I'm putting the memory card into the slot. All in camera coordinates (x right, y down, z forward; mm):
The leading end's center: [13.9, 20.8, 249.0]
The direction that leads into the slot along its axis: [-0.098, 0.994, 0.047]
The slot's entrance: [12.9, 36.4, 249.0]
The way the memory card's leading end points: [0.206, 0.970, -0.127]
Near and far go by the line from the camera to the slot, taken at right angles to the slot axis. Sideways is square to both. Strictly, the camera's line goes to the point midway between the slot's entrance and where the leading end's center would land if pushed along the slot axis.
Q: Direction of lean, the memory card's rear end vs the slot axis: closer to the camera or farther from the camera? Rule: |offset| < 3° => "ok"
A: Farther

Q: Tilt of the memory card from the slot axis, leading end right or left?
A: Right

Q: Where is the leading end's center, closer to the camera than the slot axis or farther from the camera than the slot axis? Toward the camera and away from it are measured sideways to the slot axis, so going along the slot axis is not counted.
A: Farther

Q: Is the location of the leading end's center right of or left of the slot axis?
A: Left
